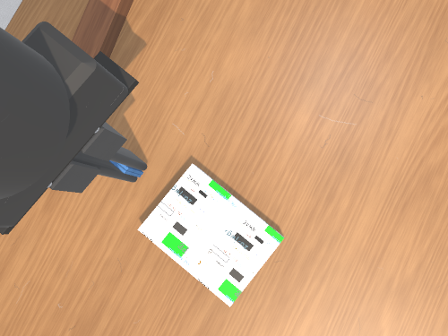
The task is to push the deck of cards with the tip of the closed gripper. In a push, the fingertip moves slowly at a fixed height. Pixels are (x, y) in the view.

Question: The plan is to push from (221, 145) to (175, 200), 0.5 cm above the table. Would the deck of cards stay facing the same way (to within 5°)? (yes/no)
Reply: no
